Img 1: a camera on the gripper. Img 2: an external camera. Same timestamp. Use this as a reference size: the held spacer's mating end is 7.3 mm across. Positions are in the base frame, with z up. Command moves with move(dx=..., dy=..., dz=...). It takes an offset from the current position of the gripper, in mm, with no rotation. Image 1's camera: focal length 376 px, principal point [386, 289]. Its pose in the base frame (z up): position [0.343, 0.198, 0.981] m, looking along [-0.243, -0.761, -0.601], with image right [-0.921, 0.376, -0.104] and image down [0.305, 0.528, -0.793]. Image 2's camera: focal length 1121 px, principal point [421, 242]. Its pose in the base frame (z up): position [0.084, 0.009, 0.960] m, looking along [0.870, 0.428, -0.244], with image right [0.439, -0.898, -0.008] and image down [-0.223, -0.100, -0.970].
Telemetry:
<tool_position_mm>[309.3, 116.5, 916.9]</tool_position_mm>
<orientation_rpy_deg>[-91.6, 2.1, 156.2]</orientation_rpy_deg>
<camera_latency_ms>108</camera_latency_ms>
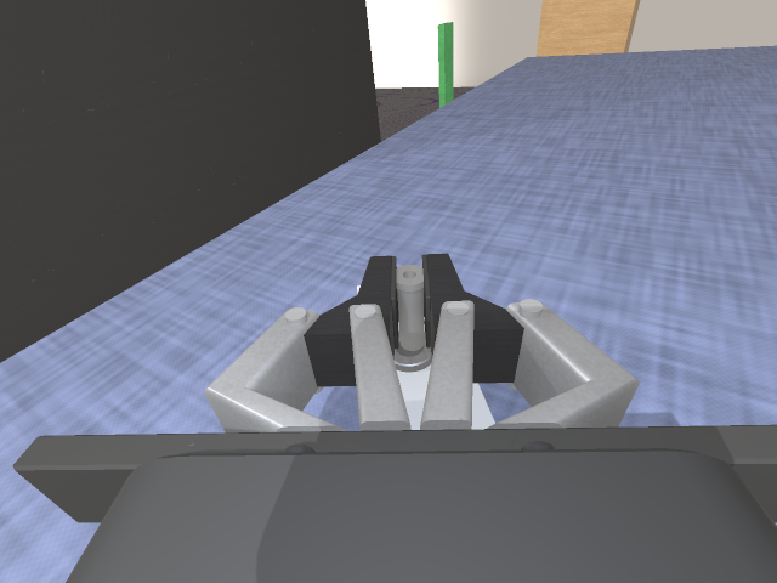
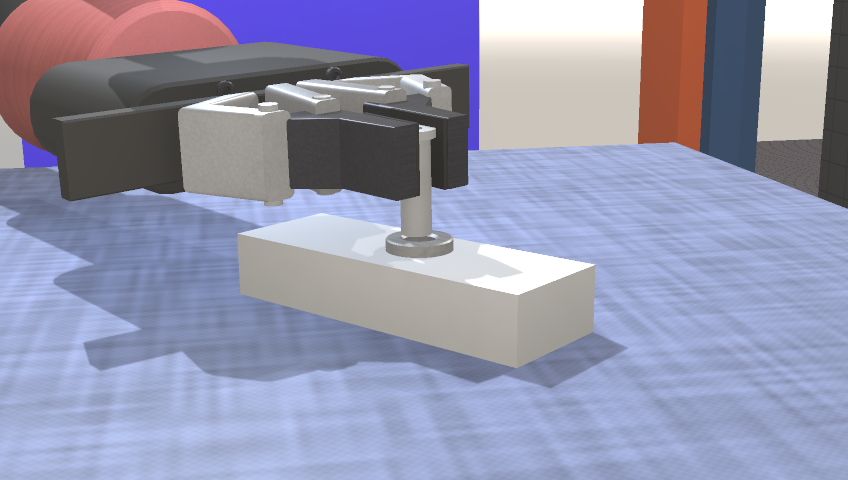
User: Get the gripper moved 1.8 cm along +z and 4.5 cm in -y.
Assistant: move(dx=0.0, dy=-45.0, dz=18.0)
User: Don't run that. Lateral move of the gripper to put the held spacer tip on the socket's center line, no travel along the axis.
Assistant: move(dx=0.8, dy=-0.3, dz=0.0)
